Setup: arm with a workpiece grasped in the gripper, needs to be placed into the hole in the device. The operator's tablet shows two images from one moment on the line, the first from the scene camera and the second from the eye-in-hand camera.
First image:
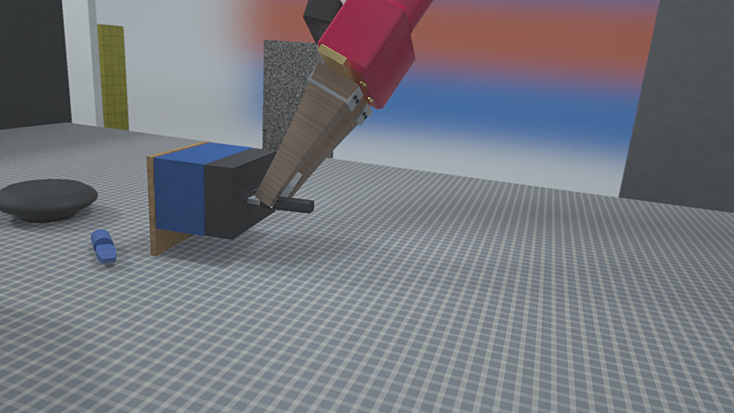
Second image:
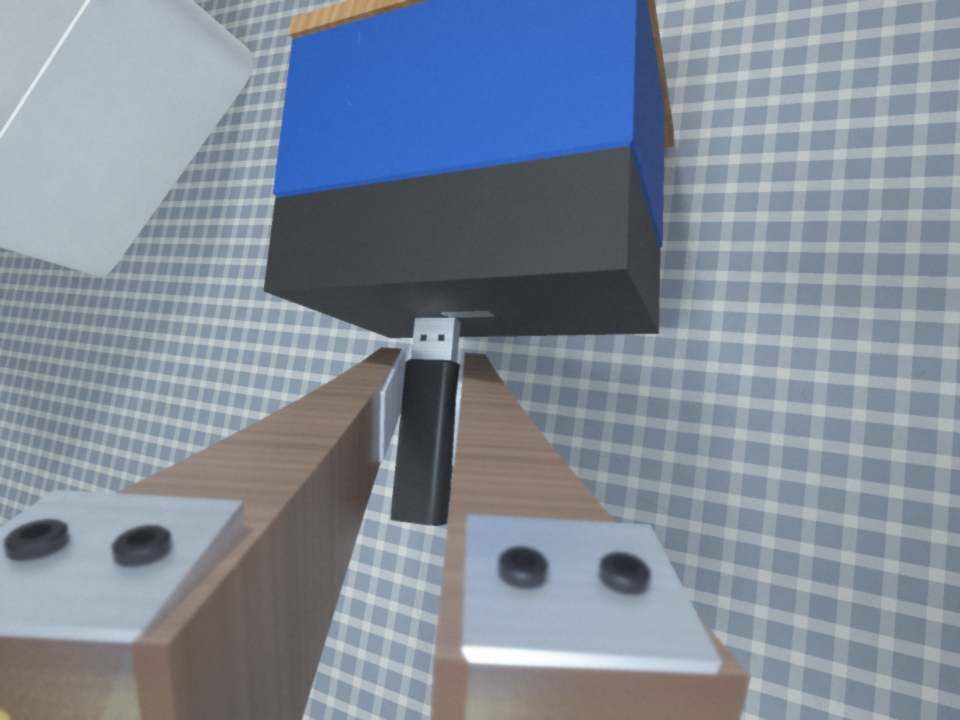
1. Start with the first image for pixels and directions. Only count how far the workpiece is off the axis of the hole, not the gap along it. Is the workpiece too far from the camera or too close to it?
Too close to the camera, by 9.1 mm.
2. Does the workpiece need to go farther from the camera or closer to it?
Farther from the camera, by 9.1 mm.
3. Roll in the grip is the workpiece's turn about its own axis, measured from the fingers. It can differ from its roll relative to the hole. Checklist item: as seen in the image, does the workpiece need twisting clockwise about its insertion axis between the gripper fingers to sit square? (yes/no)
Yes
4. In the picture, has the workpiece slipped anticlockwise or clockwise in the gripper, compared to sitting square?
anticlockwise
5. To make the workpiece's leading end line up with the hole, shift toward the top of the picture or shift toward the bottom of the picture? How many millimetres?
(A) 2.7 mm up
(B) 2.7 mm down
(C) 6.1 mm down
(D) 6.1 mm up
D
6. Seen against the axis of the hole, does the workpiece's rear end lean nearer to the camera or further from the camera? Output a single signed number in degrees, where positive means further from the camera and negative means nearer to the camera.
-1
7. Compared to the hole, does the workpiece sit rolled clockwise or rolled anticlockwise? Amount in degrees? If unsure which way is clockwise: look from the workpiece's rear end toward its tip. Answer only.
Clockwise, 2 degrees
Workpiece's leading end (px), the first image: (250, 199)
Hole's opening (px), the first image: (255, 192)
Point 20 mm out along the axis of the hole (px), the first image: (277, 195)
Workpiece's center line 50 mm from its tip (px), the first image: (306, 206)
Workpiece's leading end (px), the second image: (437, 319)
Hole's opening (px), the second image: (467, 314)
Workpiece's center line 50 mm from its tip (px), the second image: (420, 505)
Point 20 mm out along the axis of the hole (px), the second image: (462, 390)
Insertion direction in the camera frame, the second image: [0.06, -0.99, 0.15]
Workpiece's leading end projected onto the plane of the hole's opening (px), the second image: (437, 318)
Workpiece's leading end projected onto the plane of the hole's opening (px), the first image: (250, 199)
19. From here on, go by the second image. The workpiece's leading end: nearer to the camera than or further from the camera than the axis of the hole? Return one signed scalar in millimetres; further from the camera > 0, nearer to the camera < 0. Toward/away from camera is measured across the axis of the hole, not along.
7.6
